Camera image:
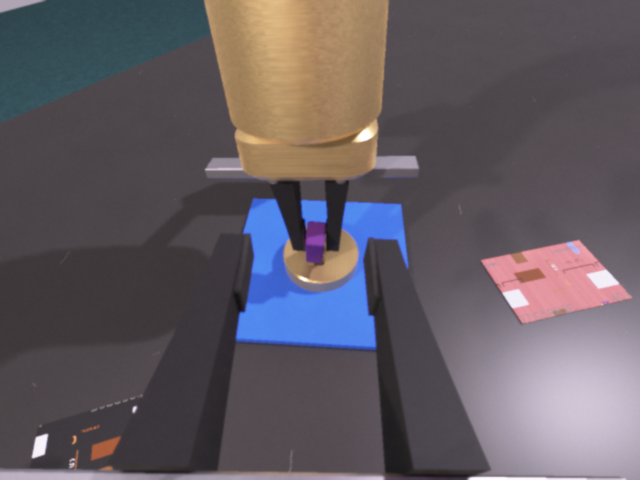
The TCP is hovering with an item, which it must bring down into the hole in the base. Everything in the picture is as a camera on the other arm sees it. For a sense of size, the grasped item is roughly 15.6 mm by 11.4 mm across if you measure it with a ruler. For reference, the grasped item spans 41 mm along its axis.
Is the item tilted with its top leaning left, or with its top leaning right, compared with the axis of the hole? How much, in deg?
right, 1°
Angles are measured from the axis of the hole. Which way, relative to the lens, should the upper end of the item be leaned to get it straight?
Away from the lens
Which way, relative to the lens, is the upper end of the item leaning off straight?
Toward the lens
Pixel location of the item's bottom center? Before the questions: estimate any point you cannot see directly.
(314, 252)
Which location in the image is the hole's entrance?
(315, 255)
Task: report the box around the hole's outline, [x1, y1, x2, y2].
[305, 245, 325, 265]
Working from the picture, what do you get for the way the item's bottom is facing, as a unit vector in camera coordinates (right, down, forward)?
[-0.03, 0.32, 0.95]
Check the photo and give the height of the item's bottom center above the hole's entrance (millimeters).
4.6 mm
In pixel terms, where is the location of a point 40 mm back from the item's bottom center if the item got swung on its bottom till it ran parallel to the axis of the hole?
(313, 213)
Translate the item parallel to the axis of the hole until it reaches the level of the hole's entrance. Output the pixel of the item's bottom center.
(315, 256)
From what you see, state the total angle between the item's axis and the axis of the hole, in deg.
21°
